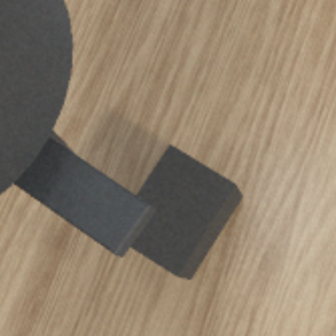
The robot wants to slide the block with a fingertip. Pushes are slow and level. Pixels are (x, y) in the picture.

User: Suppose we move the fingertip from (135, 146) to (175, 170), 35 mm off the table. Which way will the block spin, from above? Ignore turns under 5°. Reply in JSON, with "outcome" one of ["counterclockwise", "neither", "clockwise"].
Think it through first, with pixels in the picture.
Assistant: In the picture, it goes mostly right.
The center of mass is at (180, 214). Projected to the push's height, it's at (175, 210).
The push's line passes above the center of mass.
Pushing right, above the center of mass, turns it clockwise.
Answer: {"outcome": "clockwise"}
